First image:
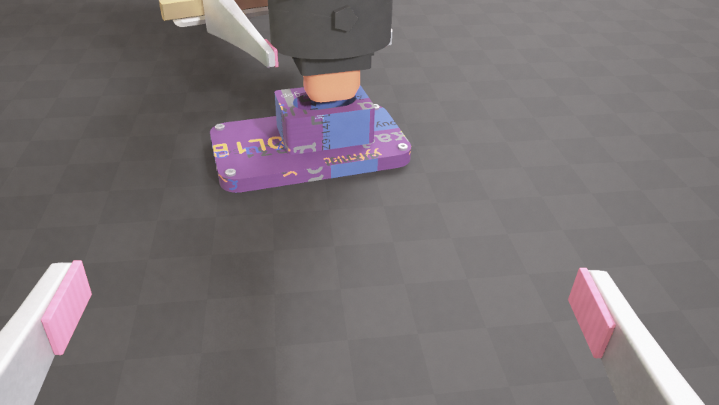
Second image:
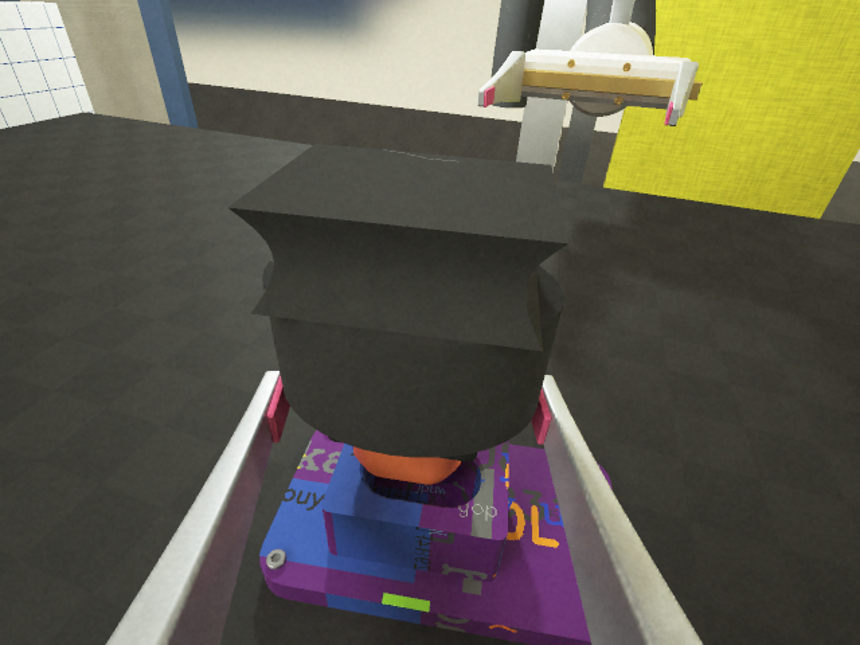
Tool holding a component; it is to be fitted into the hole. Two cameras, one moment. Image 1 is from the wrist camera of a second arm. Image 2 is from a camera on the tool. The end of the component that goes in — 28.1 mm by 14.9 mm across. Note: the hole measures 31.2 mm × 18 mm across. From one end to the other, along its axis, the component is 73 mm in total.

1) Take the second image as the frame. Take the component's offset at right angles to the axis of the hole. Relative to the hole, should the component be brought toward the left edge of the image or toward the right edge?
It should be brought toward the right edge.

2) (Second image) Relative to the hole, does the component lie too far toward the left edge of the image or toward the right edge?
It lies too far toward the left edge.

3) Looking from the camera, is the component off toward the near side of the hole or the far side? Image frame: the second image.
Far side

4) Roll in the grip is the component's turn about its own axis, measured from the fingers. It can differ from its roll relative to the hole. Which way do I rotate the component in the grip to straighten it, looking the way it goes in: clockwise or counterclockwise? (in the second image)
counterclockwise

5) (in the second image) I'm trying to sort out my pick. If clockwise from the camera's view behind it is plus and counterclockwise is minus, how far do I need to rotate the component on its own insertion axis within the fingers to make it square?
-10°
